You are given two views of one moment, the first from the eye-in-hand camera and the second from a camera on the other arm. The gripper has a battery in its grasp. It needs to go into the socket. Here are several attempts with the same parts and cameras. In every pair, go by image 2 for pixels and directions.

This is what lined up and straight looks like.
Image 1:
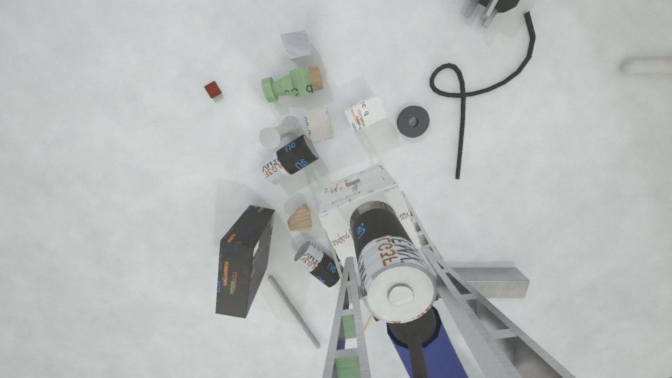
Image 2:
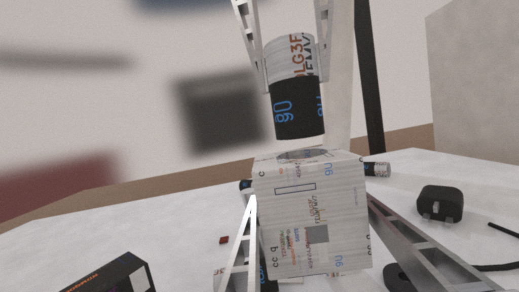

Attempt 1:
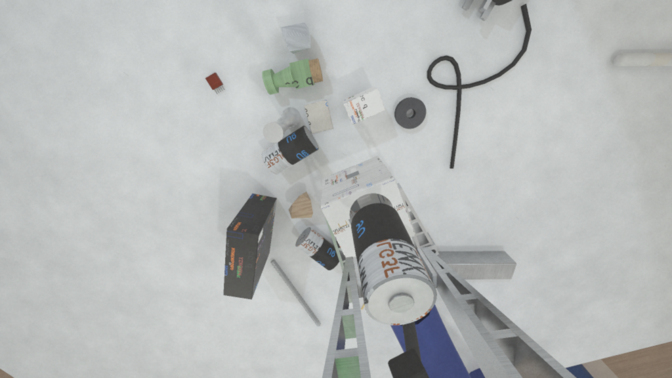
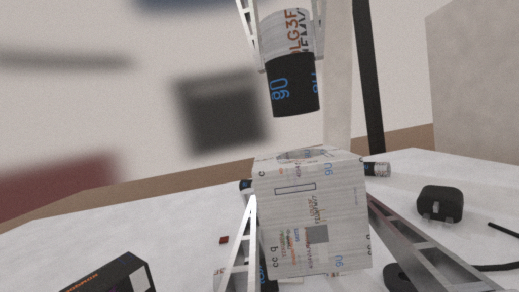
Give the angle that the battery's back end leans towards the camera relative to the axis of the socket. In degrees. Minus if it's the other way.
5
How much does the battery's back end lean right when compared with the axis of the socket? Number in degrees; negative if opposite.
0
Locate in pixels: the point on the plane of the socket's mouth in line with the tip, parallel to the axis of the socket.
(301,151)
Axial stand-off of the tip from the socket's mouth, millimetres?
28.0 mm

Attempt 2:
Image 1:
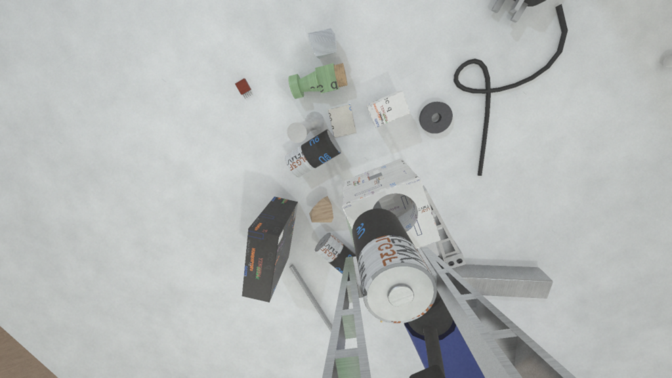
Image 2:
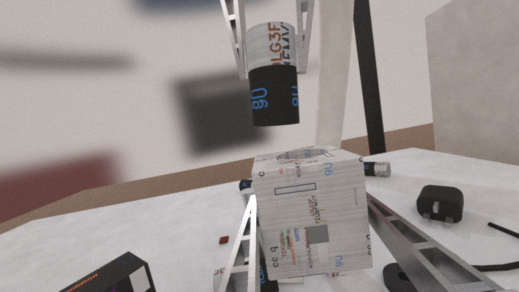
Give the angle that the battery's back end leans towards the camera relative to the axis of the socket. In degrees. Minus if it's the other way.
0
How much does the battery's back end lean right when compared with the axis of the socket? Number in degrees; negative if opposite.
4
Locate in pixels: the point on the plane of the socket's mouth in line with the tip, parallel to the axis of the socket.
(280,155)
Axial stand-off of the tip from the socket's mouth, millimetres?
22.0 mm

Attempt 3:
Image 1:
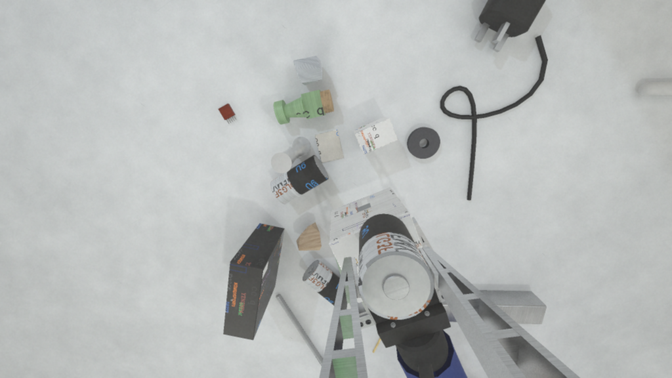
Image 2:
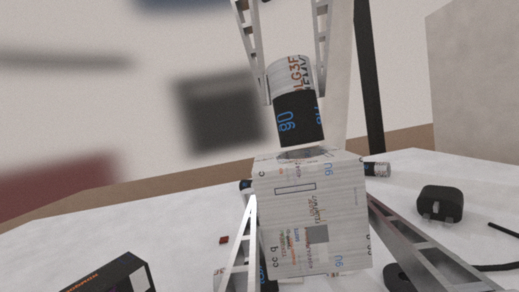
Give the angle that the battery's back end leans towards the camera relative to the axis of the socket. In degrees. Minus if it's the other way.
-7
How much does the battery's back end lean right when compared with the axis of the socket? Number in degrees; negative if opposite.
-3
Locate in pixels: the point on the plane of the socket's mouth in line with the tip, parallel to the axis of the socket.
(303,150)
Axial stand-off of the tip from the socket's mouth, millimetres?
4.7 mm

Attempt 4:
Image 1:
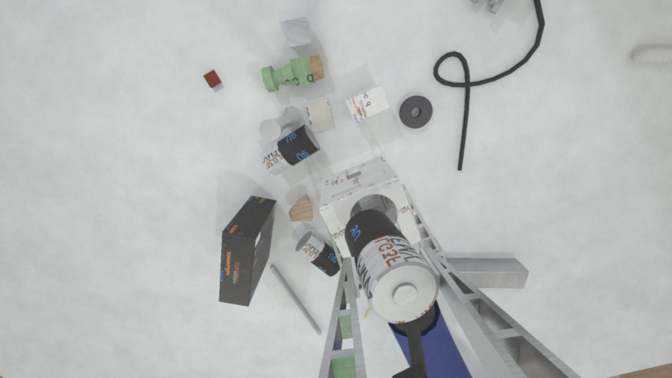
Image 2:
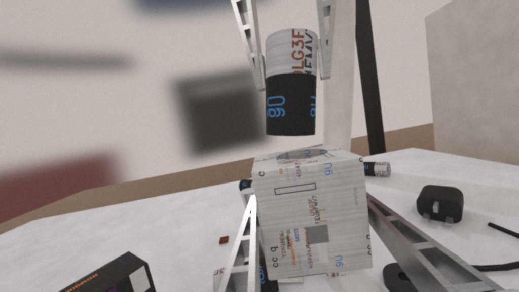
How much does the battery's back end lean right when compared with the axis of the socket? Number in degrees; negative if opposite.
8
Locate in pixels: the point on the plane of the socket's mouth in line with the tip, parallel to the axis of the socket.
(292,155)
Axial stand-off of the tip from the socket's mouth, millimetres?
14.3 mm

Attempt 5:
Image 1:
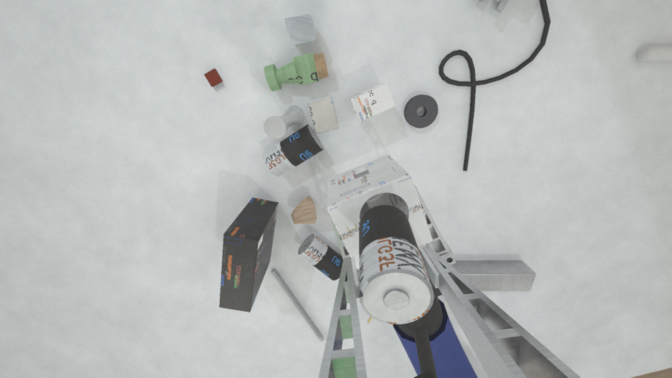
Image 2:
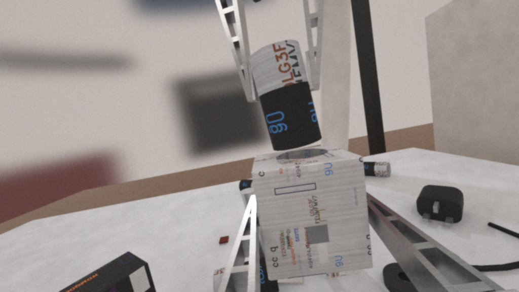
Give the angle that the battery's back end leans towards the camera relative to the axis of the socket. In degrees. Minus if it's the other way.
2
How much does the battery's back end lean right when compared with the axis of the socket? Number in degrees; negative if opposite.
-7
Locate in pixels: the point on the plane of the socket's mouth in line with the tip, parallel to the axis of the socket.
(298,154)
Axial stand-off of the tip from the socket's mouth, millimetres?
7.7 mm
